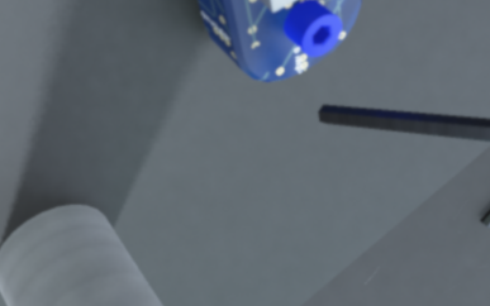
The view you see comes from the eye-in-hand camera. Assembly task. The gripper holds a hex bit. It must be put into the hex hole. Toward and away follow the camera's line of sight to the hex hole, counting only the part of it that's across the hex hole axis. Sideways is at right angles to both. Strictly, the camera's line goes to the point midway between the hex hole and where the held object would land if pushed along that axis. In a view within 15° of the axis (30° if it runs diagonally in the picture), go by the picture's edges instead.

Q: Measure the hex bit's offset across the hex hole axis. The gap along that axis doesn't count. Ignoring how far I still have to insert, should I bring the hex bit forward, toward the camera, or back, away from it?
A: I should bring it forward.
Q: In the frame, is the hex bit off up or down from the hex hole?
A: down
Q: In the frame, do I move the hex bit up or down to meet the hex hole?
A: up
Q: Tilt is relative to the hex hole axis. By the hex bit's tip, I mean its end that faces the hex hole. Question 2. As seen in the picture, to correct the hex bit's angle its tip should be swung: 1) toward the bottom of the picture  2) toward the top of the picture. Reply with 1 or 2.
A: 2
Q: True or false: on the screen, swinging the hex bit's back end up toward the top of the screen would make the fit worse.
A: True
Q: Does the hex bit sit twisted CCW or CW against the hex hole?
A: It sits twisted 21° CW.
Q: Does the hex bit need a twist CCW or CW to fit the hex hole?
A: It needs a 21° twist CCW.
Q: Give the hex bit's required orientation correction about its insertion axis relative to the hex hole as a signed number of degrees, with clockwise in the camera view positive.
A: -21°
